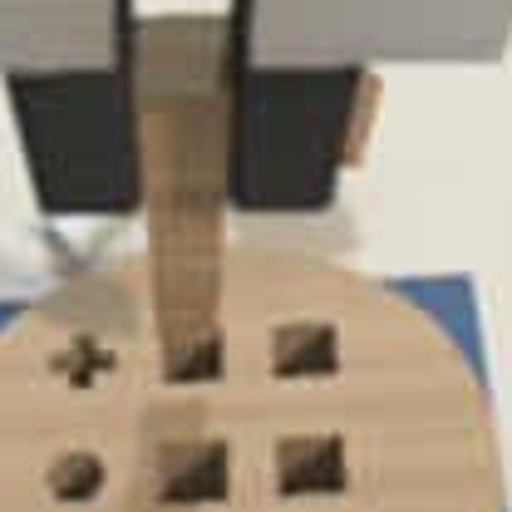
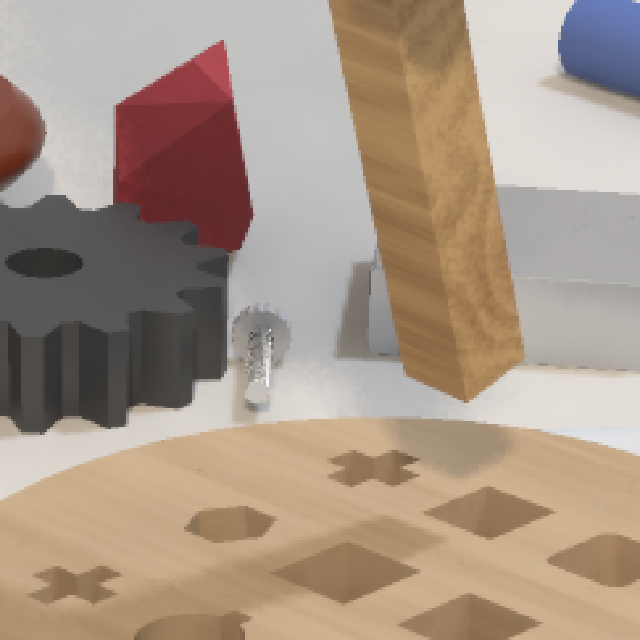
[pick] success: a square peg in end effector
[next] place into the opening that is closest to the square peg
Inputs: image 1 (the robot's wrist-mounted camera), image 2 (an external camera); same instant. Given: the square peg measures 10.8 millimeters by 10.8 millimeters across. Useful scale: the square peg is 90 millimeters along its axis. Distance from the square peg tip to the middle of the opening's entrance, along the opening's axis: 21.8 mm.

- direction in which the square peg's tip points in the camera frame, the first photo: [0.02, 0.43, 0.90]
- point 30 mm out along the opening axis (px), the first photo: (176, 259)
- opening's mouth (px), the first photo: (192, 356)
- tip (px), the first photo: (186, 311)
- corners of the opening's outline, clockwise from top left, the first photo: (160, 331), (224, 328), (225, 381), (160, 384)

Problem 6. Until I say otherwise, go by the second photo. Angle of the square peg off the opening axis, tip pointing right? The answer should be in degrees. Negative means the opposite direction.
8

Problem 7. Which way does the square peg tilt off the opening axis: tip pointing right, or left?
right
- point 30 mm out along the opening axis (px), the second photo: (487, 292)
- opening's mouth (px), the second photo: (488, 512)

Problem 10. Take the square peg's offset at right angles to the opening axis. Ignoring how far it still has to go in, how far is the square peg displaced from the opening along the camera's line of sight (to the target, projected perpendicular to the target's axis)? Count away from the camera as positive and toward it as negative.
-4.5 mm
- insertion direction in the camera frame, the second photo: [0.01, 0.93, 0.36]
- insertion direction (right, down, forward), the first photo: [0.11, 0.67, 0.73]
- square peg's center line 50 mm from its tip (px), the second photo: (400, 23)
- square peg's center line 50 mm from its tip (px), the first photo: (184, 195)

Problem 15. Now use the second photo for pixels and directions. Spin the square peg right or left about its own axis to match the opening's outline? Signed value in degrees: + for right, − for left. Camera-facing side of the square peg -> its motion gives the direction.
0
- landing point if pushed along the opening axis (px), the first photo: (198, 378)

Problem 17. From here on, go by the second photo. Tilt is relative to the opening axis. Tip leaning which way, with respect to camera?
Away from the camera.
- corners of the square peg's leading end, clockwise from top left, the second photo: (404, 375), (463, 330), (525, 358), (467, 403)
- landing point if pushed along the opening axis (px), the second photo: (466, 526)
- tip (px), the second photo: (465, 366)
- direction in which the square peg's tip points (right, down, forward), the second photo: [0.15, 0.79, 0.60]

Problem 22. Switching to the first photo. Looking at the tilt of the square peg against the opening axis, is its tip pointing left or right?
left
